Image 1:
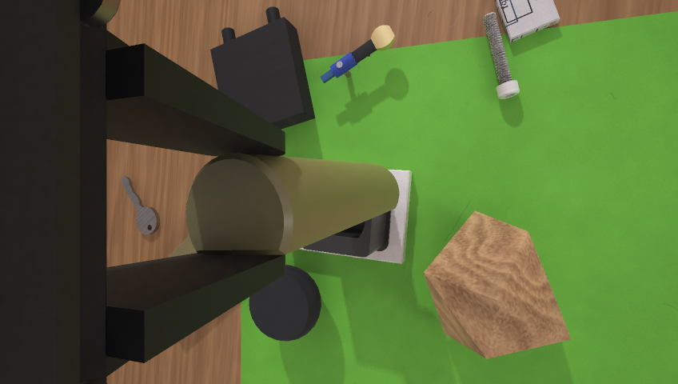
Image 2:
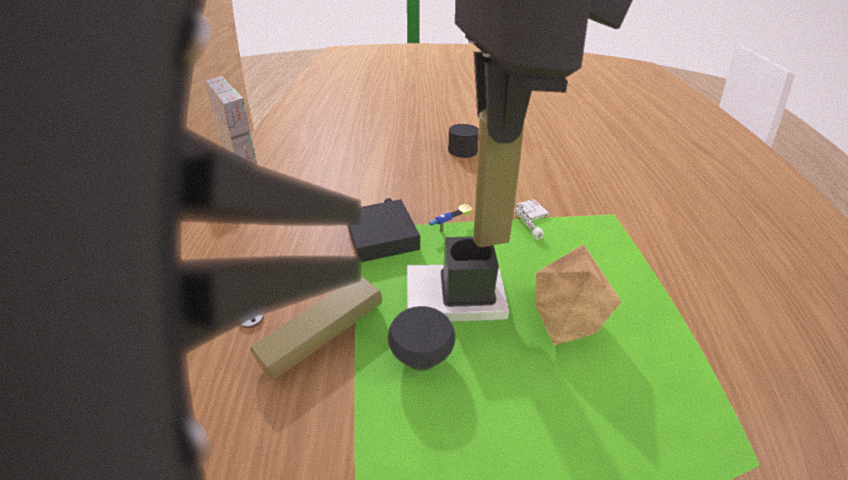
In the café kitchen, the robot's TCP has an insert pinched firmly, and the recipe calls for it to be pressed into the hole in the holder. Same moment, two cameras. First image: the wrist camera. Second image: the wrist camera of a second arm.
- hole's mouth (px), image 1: [336, 217]
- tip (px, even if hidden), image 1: [370, 193]
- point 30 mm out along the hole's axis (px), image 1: [308, 222]
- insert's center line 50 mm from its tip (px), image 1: [323, 201]
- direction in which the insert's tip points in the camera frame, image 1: [0.37, -0.08, 0.92]
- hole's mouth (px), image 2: [471, 252]
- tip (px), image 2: [491, 239]
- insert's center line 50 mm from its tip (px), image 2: [497, 178]
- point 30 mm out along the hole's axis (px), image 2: [474, 215]
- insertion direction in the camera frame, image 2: [0.00, 0.77, 0.63]
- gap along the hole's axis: 1 mm
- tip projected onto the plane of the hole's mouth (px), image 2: [491, 240]
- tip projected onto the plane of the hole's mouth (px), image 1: [371, 193]
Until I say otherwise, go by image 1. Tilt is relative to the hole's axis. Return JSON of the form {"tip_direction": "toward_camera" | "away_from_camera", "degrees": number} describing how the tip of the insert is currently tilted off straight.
{"tip_direction": "toward_camera", "degrees": 3}
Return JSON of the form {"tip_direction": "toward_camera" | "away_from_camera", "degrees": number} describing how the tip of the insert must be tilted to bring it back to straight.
{"tip_direction": "away_from_camera", "degrees": 3}
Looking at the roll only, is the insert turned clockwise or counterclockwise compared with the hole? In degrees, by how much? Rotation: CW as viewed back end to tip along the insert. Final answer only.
counterclockwise, 8°
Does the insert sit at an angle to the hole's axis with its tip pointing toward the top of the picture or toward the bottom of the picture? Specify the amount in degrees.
up, 3°
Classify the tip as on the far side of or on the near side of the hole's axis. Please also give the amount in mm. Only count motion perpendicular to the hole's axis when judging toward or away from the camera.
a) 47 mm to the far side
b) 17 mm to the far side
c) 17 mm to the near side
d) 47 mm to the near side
c
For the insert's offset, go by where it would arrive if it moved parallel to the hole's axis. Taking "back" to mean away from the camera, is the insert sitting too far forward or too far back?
too far forward
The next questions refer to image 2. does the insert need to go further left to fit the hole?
yes
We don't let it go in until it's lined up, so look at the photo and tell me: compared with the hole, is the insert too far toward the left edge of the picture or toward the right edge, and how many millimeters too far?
Toward the right edge, 13 mm
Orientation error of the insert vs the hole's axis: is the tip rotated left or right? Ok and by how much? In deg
right, 1°
